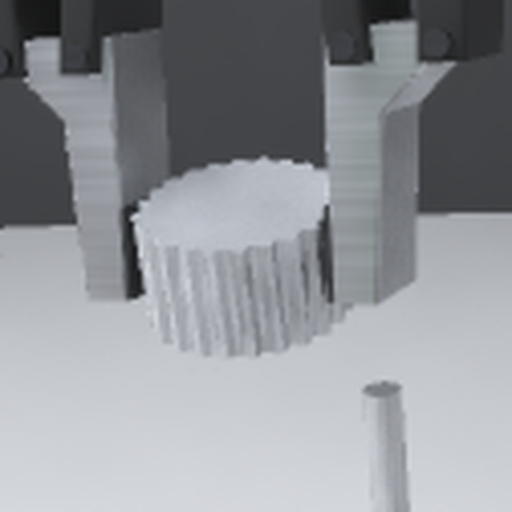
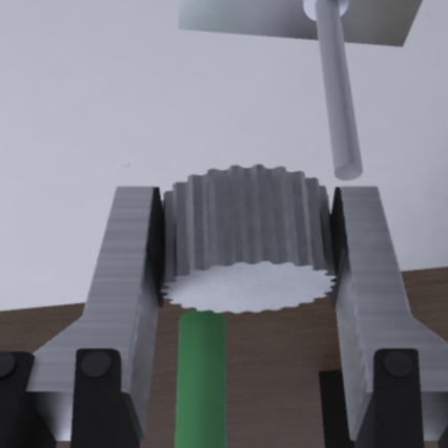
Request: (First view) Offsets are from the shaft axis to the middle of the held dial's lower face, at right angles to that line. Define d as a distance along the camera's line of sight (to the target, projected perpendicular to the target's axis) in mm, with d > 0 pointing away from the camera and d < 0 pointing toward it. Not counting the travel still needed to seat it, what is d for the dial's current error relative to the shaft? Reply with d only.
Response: 14
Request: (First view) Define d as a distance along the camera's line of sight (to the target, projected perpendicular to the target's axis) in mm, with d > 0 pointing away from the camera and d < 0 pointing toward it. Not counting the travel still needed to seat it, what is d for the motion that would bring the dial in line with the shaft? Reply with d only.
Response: -14
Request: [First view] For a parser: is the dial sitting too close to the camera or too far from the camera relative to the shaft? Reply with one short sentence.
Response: It is too far from the camera.
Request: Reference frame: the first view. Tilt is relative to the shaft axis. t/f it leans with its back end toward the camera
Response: true
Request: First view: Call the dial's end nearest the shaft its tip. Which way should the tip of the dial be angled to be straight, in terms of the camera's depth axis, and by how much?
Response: Toward the camera, 10°
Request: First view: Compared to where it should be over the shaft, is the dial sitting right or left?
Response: left
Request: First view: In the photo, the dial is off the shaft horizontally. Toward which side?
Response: The left side
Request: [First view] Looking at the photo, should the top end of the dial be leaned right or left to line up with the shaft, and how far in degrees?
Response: Right, 2°
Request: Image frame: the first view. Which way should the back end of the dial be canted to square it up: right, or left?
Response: It should be canted right.
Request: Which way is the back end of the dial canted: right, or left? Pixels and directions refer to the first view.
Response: It's canted left.
